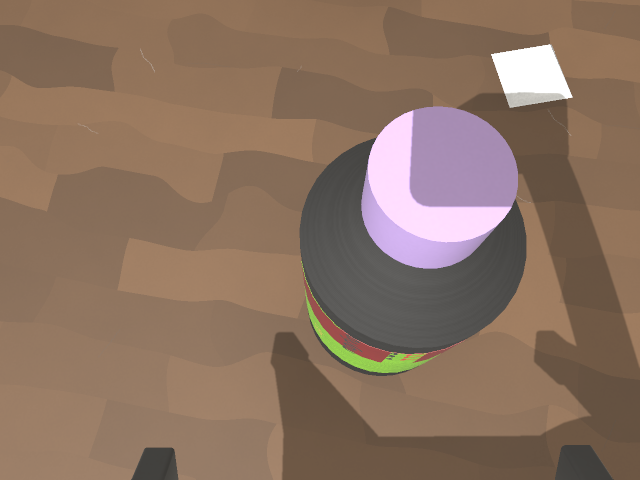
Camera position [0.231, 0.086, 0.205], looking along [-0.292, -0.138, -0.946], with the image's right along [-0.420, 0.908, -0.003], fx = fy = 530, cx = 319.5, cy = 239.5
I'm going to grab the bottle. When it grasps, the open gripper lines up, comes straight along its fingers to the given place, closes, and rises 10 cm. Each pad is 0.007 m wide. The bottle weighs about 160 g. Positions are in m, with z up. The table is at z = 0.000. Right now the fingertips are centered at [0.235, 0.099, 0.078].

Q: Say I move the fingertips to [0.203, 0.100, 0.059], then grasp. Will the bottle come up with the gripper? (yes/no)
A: no
